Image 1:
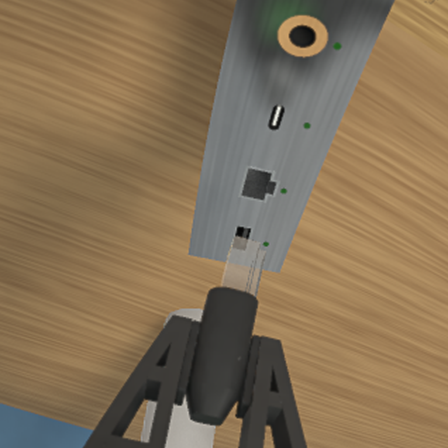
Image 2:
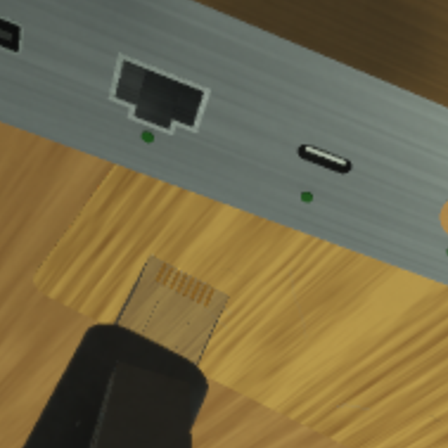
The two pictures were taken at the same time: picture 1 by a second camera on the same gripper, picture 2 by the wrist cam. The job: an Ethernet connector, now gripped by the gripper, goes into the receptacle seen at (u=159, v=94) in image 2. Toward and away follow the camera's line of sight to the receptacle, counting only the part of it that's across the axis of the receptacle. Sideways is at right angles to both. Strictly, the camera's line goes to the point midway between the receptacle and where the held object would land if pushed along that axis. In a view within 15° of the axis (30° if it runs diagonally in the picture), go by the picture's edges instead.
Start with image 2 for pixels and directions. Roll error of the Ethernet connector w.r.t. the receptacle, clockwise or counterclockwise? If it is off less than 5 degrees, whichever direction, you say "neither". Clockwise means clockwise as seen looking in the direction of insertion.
neither
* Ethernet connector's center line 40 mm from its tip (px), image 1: (210, 401)
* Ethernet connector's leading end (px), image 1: (243, 249)
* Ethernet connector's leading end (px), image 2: (183, 288)
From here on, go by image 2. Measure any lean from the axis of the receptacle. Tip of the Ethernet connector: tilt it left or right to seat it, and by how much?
Left by 9°
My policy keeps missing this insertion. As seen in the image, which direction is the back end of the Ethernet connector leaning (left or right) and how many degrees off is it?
Left, 9 degrees
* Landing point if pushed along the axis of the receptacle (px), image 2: (225, 116)
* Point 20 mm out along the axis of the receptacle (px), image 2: (131, 190)
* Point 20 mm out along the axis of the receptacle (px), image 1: (246, 233)
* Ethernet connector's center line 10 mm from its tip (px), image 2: (158, 340)
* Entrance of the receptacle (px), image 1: (256, 184)
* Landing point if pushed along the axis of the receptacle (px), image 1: (261, 160)
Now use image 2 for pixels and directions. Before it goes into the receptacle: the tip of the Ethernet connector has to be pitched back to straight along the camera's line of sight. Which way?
Toward the lens
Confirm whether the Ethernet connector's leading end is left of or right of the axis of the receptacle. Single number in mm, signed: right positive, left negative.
+10.2
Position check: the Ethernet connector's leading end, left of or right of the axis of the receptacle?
Right
